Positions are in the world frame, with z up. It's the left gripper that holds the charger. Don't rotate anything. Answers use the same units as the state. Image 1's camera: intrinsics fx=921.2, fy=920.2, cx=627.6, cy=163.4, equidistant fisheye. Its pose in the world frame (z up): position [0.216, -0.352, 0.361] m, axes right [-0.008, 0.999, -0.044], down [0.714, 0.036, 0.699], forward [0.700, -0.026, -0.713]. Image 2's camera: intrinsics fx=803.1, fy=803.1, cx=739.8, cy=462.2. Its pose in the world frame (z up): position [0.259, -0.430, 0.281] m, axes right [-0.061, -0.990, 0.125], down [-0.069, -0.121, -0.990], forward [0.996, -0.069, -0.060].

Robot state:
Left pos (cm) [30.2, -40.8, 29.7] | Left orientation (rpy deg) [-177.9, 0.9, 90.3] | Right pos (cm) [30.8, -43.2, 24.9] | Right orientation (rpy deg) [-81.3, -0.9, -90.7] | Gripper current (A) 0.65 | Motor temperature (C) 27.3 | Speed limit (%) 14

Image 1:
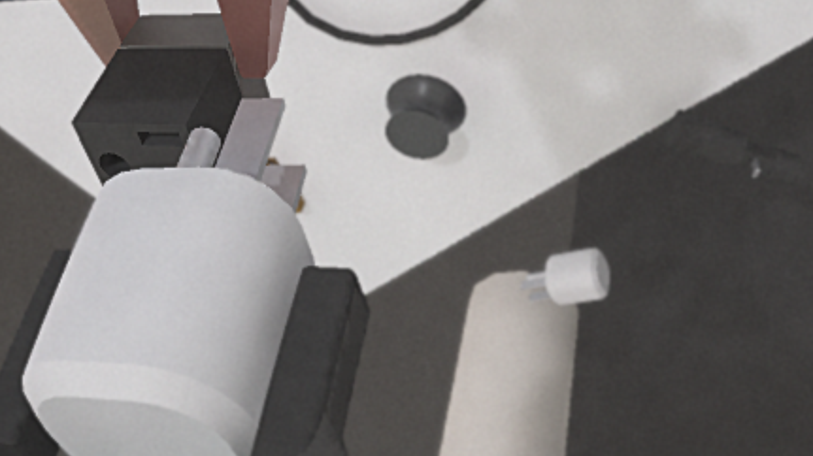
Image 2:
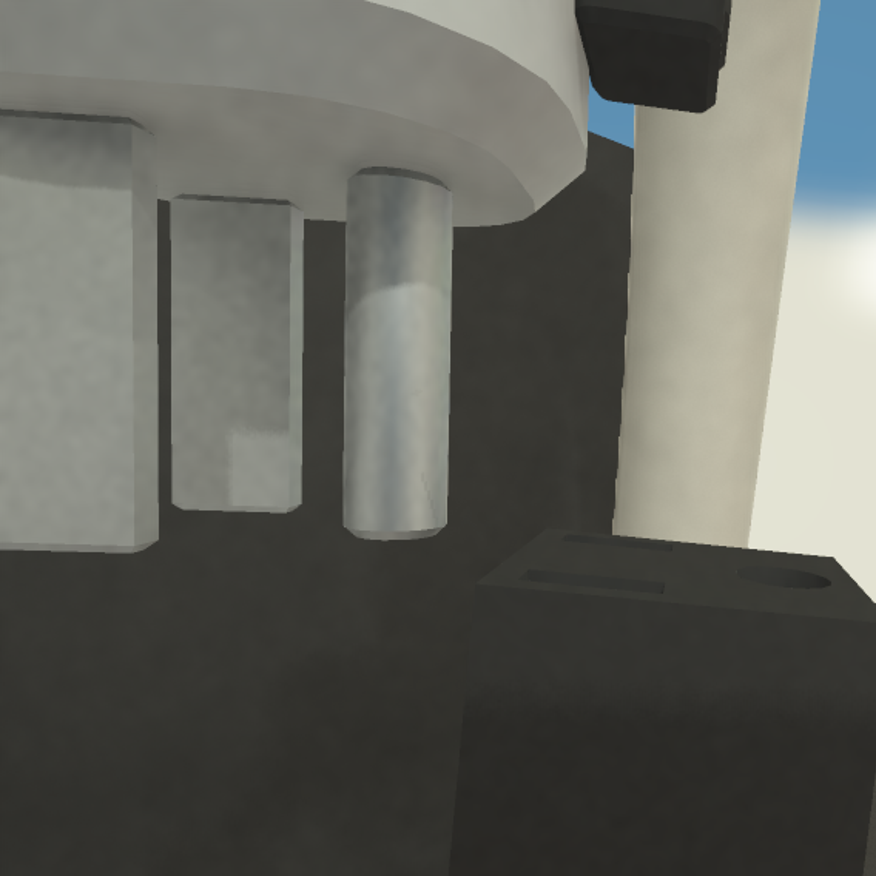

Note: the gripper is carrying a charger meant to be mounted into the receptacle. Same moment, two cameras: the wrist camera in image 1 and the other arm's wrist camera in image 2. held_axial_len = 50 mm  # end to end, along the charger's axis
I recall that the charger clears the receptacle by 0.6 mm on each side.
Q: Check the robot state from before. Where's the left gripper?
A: [30.2, -40.8, 29.7]
